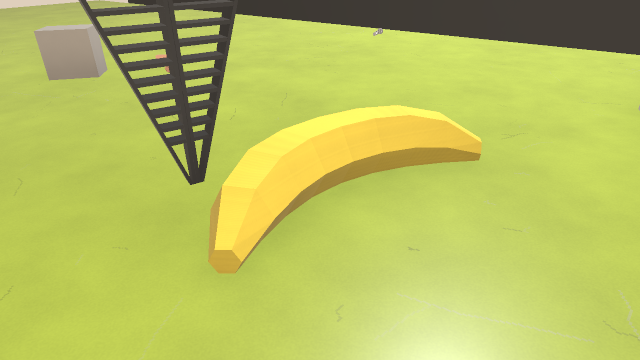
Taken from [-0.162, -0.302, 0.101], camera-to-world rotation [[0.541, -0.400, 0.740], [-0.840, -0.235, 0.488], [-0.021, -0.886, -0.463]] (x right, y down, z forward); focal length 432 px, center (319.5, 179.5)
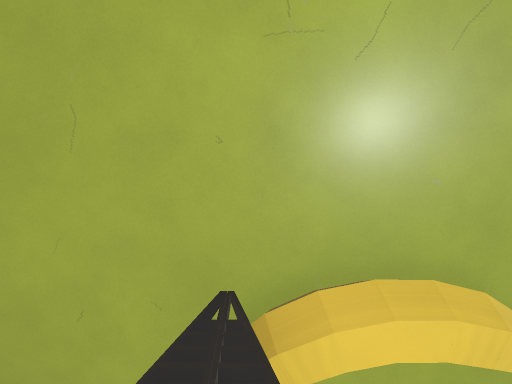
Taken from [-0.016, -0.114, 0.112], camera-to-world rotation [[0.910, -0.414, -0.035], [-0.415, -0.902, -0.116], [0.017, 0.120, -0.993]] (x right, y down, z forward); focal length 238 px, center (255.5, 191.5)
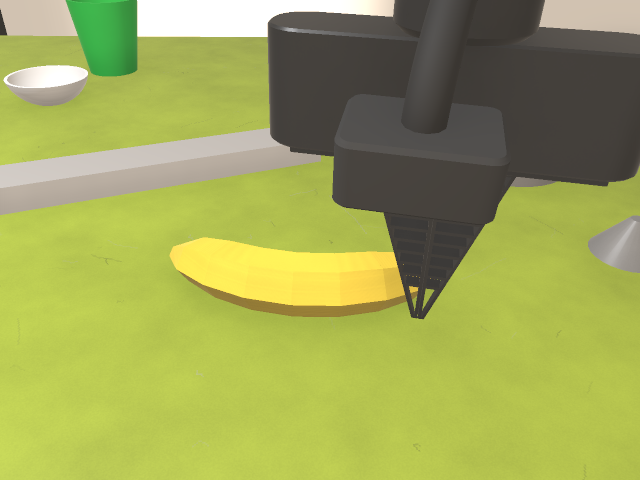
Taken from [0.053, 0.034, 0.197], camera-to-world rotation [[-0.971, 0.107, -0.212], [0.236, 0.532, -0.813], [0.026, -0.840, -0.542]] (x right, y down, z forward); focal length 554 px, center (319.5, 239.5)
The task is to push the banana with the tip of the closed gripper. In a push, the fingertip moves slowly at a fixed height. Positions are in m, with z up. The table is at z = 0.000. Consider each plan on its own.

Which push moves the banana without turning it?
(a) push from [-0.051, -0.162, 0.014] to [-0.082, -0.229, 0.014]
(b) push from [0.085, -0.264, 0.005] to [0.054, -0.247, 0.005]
(b)

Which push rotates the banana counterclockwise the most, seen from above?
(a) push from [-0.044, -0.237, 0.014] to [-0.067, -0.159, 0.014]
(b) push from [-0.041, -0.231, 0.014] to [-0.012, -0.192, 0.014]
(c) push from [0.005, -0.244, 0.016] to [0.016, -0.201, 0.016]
(c)
